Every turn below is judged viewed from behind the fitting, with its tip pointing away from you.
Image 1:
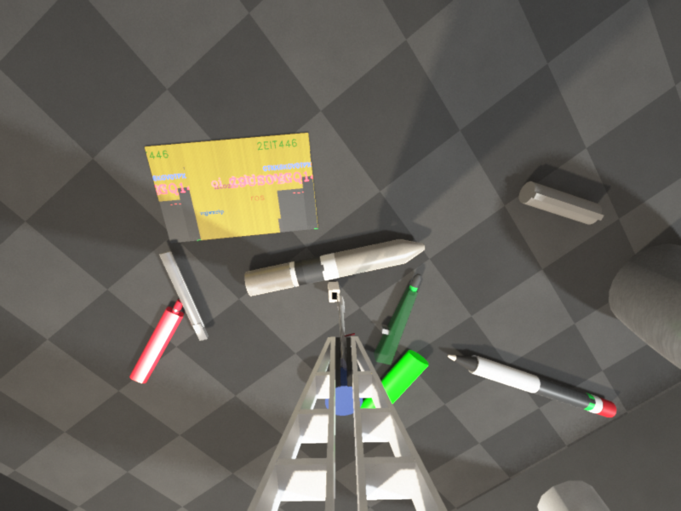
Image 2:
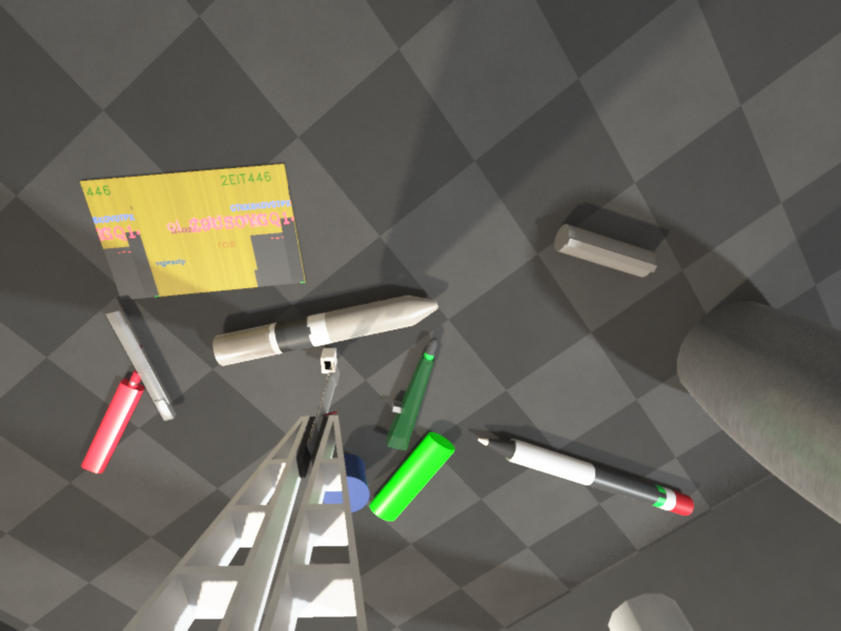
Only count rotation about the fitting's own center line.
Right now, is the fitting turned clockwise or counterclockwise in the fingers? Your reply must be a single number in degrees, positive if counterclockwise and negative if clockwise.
15

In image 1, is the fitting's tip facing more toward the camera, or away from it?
Away
